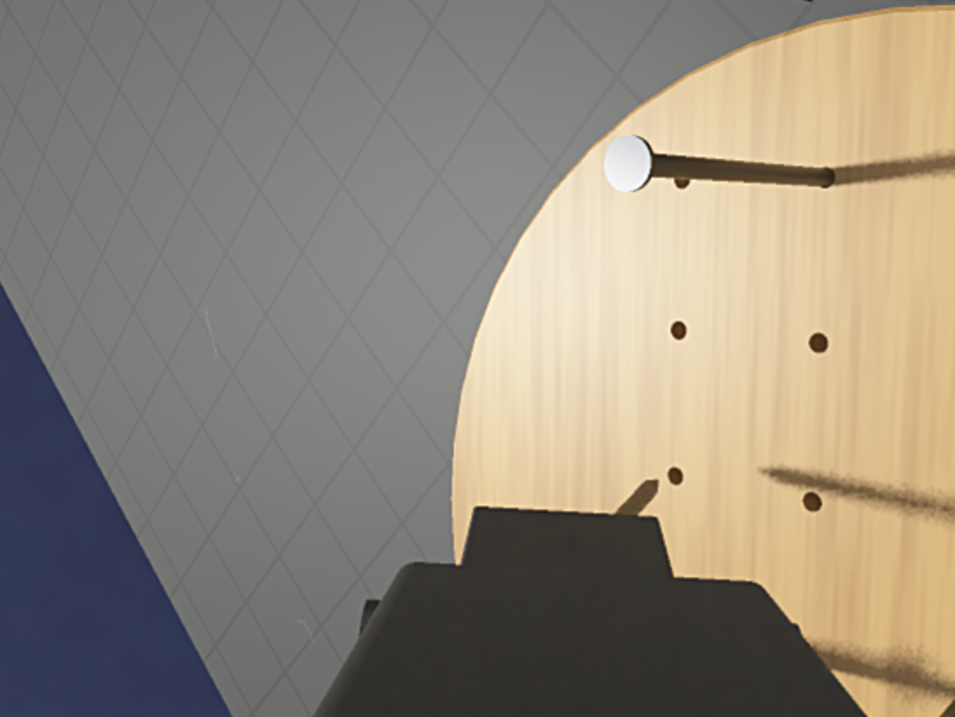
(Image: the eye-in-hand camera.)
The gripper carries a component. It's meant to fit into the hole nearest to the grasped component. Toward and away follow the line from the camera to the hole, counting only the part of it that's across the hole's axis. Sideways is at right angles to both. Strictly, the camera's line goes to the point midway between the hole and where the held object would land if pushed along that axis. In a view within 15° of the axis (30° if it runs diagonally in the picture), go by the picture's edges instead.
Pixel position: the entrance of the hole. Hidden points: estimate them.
(675, 476)
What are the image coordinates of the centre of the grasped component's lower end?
(657, 480)
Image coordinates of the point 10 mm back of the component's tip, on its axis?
(638, 500)
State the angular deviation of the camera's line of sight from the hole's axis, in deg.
34.4
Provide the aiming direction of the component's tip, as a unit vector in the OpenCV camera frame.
[0.36, -0.19, 0.91]
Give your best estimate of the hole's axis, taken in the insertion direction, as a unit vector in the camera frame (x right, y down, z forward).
[0.61, -0.09, 0.79]
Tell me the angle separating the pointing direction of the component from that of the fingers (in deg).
21.6
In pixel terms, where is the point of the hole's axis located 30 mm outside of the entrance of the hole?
(569, 515)
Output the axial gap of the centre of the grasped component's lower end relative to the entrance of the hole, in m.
0.0136
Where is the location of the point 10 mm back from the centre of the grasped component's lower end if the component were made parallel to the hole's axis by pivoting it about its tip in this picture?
(621, 493)
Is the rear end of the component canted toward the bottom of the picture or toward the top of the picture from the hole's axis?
down
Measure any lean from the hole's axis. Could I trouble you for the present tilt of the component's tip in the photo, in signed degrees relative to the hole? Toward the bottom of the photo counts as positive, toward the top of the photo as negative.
-11.1°
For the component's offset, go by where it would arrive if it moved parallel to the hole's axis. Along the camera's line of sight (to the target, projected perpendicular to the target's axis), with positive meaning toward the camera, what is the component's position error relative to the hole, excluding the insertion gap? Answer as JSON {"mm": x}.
{"mm": 5.8}
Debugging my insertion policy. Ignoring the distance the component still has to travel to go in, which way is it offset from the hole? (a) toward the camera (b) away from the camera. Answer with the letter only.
a
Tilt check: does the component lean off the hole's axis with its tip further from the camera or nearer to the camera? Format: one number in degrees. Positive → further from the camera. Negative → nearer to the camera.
13.0
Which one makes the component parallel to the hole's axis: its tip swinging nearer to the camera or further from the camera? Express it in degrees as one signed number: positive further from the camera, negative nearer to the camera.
-13.0
